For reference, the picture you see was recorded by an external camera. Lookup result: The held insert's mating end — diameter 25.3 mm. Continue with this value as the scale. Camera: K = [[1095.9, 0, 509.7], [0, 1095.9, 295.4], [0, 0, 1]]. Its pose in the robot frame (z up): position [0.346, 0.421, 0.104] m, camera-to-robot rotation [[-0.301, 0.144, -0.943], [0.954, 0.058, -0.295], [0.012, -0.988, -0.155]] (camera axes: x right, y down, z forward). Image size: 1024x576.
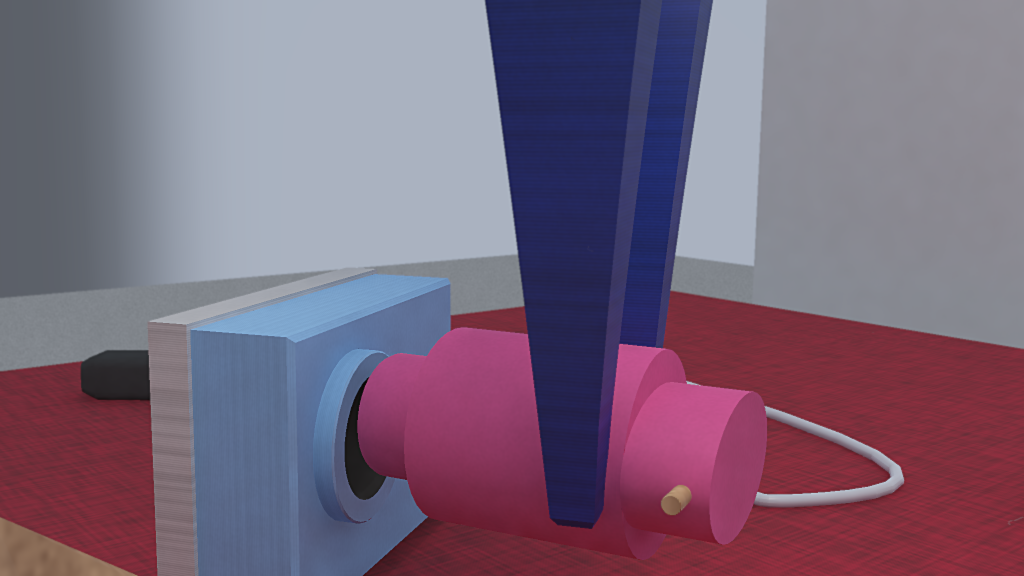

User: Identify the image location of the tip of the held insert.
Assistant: [390, 413]
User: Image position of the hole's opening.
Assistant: [372, 436]
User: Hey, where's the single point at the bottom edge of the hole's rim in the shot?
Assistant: [364, 499]
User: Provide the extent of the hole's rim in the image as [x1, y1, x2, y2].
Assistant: [344, 373, 397, 499]
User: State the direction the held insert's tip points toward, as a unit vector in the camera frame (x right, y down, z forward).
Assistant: [-0.90, -0.08, 0.43]
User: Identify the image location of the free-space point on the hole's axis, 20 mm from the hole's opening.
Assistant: [462, 445]
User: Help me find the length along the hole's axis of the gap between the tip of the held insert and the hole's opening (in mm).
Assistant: 4.8
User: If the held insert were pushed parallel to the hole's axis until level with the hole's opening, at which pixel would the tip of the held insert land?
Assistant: [368, 411]
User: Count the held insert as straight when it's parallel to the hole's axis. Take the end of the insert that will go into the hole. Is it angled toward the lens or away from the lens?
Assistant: Away from the lens
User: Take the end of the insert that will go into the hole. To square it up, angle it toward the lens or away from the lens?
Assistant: Toward the lens
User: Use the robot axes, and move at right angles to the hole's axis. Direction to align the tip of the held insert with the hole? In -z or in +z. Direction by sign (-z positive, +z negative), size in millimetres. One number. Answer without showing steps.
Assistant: 5.8
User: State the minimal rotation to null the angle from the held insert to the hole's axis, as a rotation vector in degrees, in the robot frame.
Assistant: [0, 0, 9]
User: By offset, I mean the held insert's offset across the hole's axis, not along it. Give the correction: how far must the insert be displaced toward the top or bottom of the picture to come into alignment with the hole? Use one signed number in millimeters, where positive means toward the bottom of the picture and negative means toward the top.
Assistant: +5.1 mm
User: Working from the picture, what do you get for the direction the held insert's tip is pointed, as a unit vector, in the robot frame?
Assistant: [-0.15, -0.99, 0.00]
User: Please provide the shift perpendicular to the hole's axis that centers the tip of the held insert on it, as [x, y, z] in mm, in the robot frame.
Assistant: [-1.6, 0.0, -5.8]
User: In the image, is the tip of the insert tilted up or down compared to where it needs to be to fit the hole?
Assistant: up
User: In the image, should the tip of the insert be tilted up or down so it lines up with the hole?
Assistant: down
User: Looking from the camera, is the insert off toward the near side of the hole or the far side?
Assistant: Near side
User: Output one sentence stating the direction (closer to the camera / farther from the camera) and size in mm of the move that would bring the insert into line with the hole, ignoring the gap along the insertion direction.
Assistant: Move it 3.2 mm farther from the camera.
